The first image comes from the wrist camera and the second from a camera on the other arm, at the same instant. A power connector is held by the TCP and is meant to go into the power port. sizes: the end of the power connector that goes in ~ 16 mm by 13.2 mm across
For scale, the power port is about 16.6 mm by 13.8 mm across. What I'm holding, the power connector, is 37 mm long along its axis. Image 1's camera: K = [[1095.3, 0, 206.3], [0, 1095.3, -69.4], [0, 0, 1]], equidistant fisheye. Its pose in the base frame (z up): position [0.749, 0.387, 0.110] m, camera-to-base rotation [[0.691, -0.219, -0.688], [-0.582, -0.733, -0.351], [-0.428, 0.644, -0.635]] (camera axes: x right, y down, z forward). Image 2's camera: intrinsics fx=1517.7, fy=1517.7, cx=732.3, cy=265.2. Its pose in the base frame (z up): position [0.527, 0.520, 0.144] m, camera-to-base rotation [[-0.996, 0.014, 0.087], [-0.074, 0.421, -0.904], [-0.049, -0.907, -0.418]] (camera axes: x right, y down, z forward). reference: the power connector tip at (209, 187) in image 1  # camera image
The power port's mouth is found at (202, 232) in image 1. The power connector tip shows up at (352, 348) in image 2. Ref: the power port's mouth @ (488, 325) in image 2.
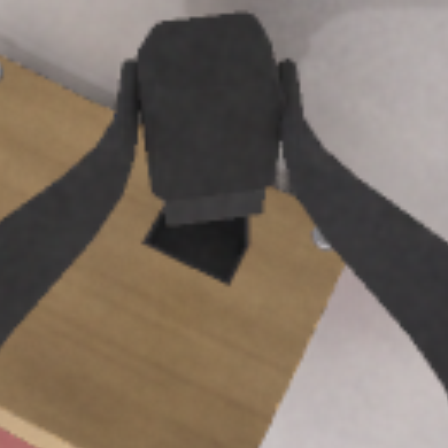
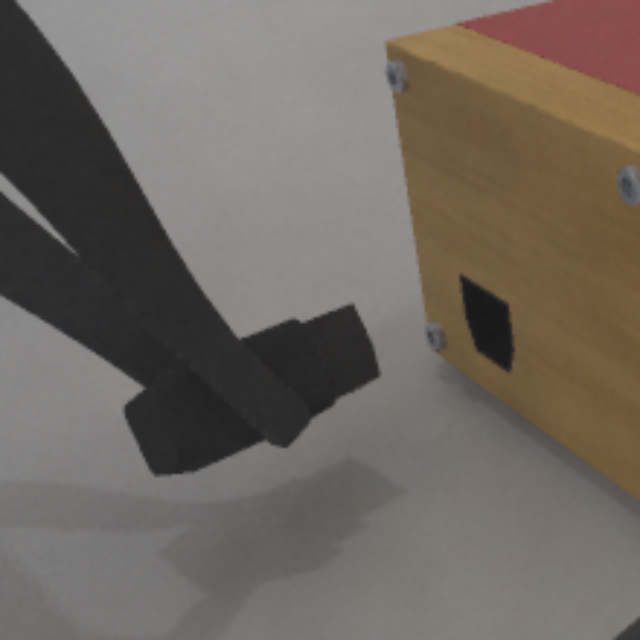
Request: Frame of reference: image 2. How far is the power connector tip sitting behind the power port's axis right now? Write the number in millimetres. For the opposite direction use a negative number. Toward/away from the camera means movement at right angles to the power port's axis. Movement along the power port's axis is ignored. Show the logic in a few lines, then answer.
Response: Image 2: tip at (352, 348), power port at (488, 325)
Image 1: tip at (209, 187), power port at (202, 232)
Let g be the gap along the axis, d the offset away from image 2's camera, and s the offset downward in image 2
s ≈ -4.2 mm
In image 2 it looks 23.3 mm out along the axis: 0.92 g + 0.4 d = 23.3
In image 1 it looks -0.9 mm across the axis (right is positive): 0.96 d - 0.28 s = -0.9
Solving: g = 26.3 mm, d = -2.2 mm
So: -2.2
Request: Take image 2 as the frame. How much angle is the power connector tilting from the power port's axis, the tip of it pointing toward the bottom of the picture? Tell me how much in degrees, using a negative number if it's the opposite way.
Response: -3
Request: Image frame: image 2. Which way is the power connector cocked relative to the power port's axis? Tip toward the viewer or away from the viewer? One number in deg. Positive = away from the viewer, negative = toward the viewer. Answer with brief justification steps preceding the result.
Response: If it were straight, the power connector would be seen about 71° from end-on
It's seen about 65° from end-on
Its back end leans 71 - 65 = 6° toward the viewer, so its tip points away from the viewer
So: 6
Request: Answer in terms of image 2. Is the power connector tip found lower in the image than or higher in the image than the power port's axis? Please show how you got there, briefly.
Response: Tip at (352, 348), power port at (488, 325)
Gap along the axis ≈ 26.4 mm
Pushed straight in, it lands at (485, 302)
Its miss has a component of 22.7 px toward the top of the picture
Scale that way ≈ 5.44 px/mm
Offset = 22.7 / 5.44 = 4.2 mm
So: Higher
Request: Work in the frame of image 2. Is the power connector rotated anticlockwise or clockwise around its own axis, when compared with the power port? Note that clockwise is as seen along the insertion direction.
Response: Anticlockwise
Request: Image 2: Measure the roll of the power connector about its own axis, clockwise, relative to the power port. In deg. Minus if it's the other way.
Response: -34
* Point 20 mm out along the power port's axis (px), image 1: (216, 183)
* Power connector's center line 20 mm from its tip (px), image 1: (209, 120)
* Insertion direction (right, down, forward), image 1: [-0.12, 0.66, 0.75]
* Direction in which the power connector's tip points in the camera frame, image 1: [0.00, 0.70, 0.72]
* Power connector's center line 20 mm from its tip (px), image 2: (248, 392)
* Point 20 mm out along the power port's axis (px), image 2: (389, 360)
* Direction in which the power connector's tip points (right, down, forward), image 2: [0.70, -0.33, 0.64]
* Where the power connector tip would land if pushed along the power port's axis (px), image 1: (192, 251)
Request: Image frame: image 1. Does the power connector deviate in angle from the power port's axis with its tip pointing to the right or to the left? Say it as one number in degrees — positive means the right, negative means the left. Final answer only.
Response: 7
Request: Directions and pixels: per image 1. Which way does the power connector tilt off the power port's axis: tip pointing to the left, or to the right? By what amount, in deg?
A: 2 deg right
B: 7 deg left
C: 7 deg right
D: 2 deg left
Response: C
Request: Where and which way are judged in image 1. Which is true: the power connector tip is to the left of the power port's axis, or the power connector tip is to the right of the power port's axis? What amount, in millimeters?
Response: 1.0 mm left
